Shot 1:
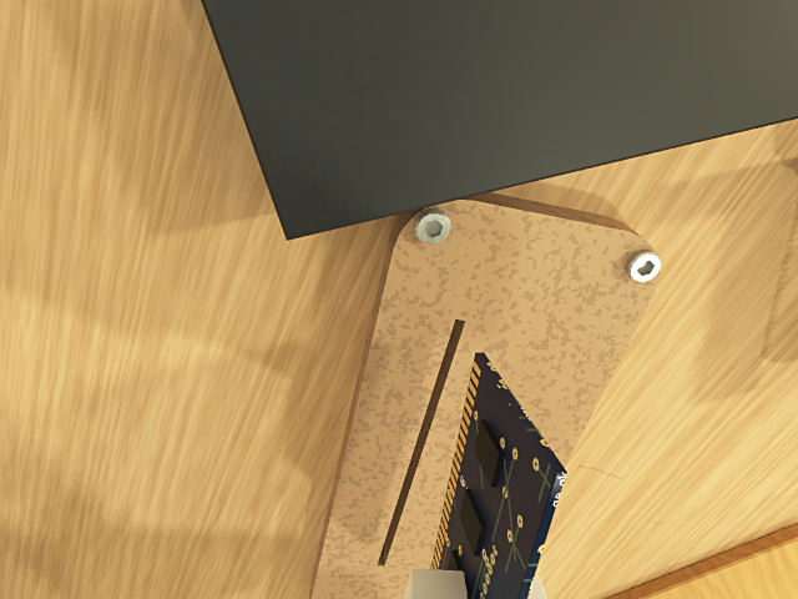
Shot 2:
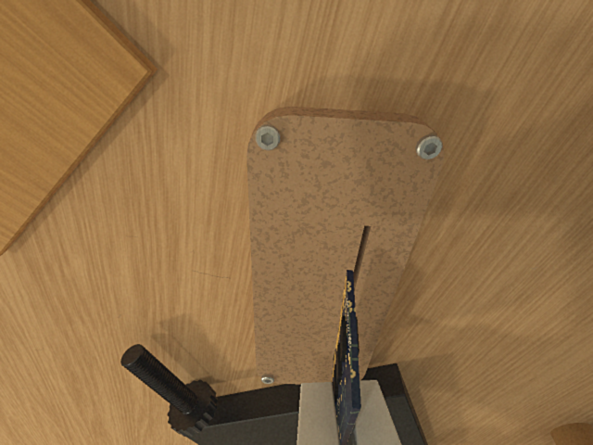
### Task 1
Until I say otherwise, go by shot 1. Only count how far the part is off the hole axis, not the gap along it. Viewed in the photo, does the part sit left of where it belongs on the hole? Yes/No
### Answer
No
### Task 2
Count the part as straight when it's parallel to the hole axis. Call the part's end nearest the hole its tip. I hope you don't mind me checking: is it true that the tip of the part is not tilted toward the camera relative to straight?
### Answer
Yes
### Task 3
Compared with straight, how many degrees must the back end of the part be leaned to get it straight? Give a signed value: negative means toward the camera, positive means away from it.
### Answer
+5°
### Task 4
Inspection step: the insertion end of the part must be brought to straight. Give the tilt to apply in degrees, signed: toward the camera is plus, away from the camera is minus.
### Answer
5°
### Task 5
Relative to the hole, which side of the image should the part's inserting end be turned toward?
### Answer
Right
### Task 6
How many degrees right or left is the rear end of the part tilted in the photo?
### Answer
7° right.
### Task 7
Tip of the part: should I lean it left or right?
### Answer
Right.
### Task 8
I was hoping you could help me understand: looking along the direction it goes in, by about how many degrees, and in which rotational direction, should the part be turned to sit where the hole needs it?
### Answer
4° clockwise
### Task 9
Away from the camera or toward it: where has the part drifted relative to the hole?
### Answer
Away from it
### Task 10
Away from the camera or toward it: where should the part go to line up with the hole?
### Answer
Toward it
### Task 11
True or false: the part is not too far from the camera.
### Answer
False
